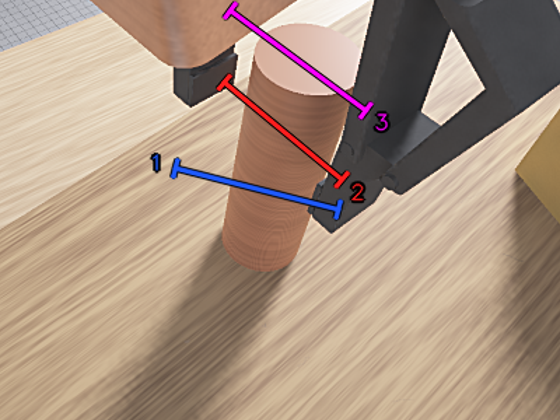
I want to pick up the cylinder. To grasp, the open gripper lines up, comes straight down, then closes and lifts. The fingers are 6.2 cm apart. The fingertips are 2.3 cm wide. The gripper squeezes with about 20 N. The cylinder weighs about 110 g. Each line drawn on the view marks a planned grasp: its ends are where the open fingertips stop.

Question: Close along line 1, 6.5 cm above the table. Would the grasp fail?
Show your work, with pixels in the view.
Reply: Open fingertips: (175, 168) and (338, 209)
Way in: clear.
The fingers overlap it by 4.5 cm from their tips.
They meet a corner or a slope.
That's too steep for friction to hold.
Answer: Yes
